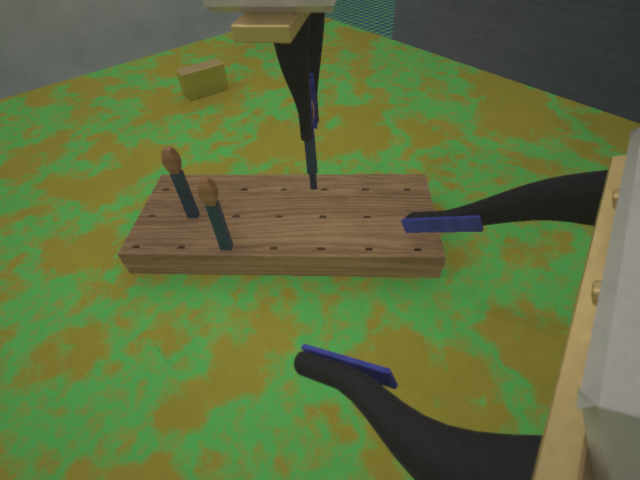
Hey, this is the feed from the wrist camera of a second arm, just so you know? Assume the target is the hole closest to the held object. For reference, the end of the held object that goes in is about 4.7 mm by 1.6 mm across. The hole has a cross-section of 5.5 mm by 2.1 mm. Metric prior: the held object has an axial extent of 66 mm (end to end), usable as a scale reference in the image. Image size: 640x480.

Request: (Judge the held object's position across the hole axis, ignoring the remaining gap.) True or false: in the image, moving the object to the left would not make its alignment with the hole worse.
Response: False
